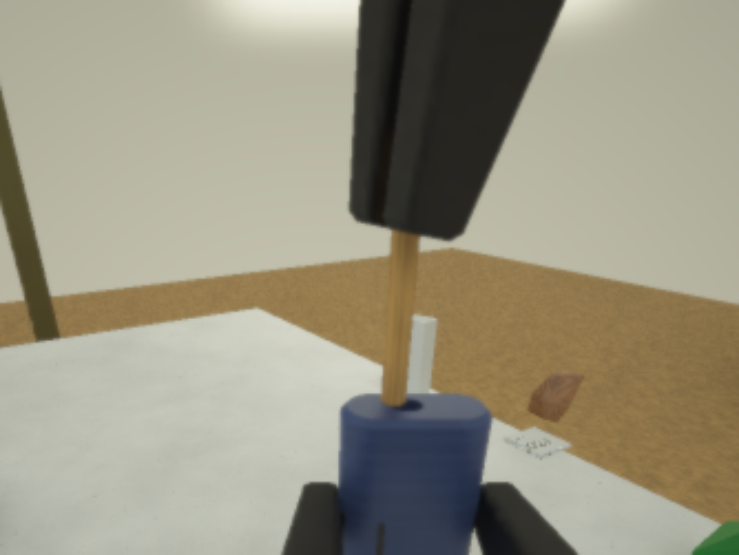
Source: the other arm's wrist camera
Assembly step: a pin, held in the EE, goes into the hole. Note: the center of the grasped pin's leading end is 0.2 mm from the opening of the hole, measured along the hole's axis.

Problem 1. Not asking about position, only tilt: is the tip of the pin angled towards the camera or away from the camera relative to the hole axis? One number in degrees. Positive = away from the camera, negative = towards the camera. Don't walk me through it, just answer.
0

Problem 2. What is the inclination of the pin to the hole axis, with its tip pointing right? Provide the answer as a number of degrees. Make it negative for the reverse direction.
0

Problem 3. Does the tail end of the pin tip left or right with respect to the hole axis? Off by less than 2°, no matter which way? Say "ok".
ok

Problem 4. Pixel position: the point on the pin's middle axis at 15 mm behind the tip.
[399, 310]

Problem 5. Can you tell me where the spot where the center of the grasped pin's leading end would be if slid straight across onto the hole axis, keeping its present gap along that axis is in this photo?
[406, 403]

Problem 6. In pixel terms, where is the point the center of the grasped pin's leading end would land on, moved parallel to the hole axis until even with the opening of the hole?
[392, 404]

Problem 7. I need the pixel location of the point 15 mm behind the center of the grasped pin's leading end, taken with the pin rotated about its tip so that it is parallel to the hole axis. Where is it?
[399, 311]

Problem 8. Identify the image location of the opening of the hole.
[406, 404]

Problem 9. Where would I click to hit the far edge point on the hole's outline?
[407, 398]

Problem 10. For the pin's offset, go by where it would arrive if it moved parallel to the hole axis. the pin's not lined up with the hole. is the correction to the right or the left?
to the right

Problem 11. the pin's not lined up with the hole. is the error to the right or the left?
to the left
